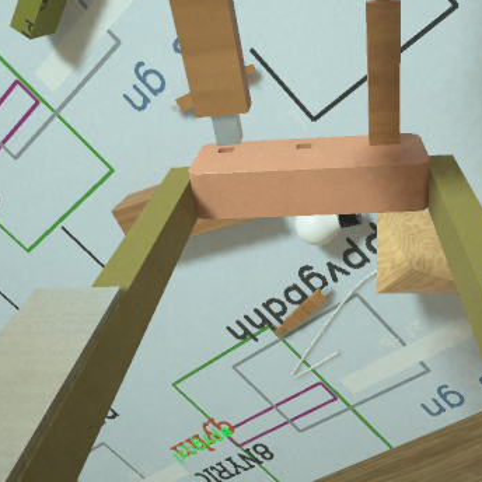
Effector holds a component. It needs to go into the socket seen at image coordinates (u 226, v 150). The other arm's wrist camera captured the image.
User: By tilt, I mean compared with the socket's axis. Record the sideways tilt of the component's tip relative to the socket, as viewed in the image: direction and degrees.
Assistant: Right, 3.1°
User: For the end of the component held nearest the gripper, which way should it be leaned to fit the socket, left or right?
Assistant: right
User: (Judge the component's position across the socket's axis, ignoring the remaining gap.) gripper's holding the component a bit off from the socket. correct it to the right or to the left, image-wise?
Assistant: to the left
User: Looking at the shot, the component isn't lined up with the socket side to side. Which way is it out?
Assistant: Right
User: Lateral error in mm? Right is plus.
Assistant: 1.3 mm
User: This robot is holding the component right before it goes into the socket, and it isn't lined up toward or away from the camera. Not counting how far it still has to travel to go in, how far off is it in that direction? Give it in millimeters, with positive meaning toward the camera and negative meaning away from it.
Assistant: +66.1 mm
